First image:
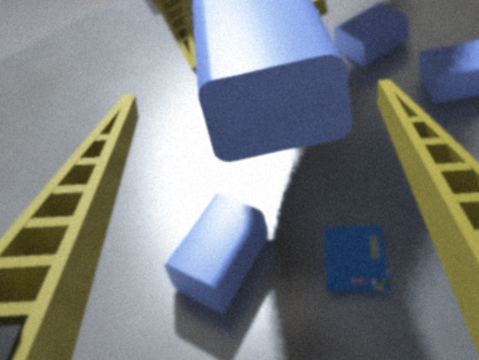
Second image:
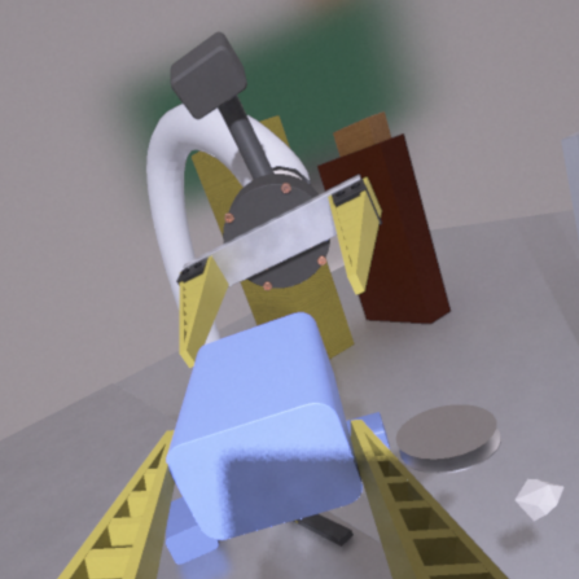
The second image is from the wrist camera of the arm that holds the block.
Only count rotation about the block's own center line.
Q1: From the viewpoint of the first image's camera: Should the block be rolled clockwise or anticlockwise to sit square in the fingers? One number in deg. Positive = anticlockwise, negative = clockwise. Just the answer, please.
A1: 18
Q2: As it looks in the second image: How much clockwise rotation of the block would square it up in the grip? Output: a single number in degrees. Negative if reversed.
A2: 18
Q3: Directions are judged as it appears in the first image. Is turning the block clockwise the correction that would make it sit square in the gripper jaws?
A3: no
